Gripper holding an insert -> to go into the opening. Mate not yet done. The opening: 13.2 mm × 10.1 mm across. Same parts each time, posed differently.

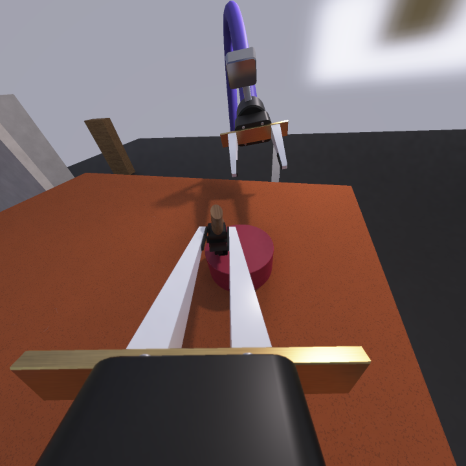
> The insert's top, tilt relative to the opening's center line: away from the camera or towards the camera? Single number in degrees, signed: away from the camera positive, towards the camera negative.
-4
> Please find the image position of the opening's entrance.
(223, 251)
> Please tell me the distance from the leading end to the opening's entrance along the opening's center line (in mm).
1.1 mm

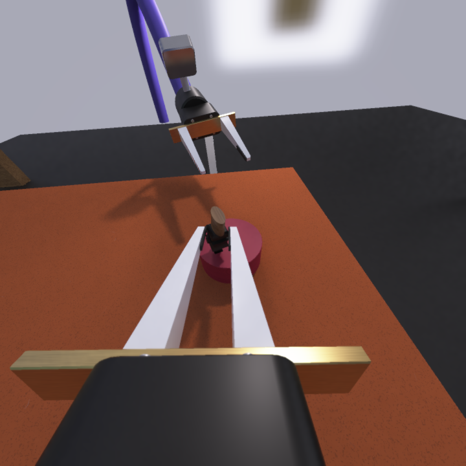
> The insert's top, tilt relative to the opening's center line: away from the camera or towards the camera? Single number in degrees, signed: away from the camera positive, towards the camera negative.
-9
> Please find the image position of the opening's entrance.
(217, 248)
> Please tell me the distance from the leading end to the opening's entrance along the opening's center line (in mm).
3.5 mm

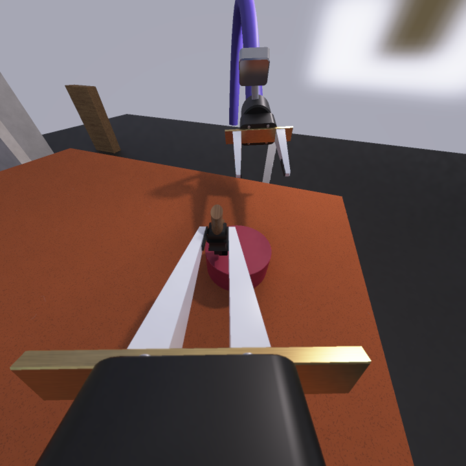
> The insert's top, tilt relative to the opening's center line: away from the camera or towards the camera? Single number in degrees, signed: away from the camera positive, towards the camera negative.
0
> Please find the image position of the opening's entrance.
(223, 251)
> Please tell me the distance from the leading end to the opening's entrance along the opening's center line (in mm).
5.1 mm
